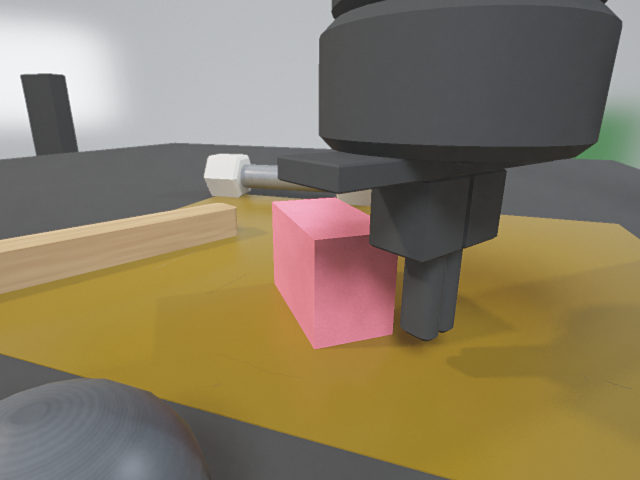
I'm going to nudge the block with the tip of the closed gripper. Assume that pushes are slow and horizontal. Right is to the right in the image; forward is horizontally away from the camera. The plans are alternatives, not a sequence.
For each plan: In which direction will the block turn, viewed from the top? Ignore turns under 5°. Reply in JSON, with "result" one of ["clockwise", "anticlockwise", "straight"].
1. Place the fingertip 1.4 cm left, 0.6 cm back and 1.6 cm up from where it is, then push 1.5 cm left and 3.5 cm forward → {"result": "straight"}
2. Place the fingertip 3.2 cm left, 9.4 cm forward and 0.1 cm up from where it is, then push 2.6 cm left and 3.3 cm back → {"result": "anticlockwise"}
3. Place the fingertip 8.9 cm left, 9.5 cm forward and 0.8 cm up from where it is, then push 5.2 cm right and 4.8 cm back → {"result": "straight"}
